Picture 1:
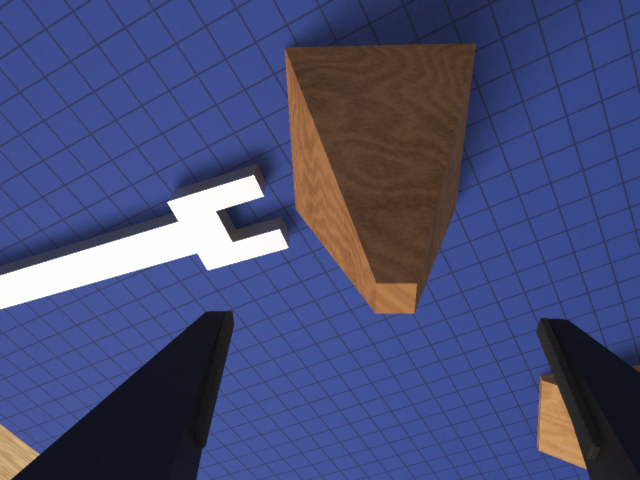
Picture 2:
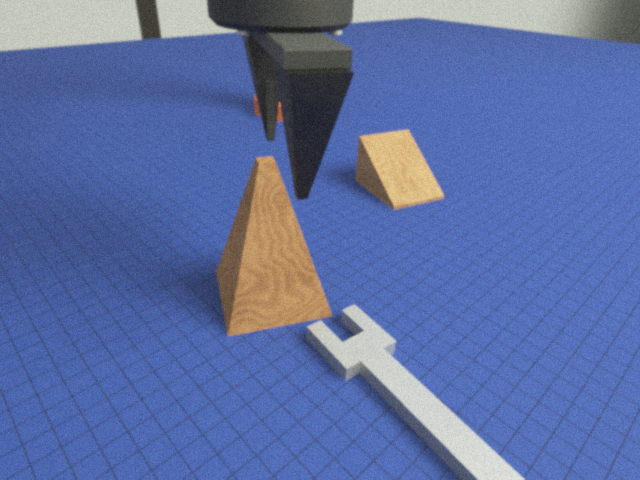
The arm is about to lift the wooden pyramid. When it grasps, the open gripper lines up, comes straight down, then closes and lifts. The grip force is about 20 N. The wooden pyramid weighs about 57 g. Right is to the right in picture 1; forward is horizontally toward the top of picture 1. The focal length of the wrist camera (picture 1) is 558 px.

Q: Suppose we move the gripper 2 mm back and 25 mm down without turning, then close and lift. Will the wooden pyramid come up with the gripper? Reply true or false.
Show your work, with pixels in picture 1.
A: Open fingertips: [252, 255] and [509, 260]
Their height above the table: 53 mm
Way in: clear.
The fingers overlap it by 15 mm from their tips.
Width at the pads: 22 mm
Once gripped, the pads press on it about 15° from head-on.
Weight: about 57 g
Center of mass: [380, 167], 9 mm horizontally from the middle of where it's gripped
The pads can hold that.
Answer: true
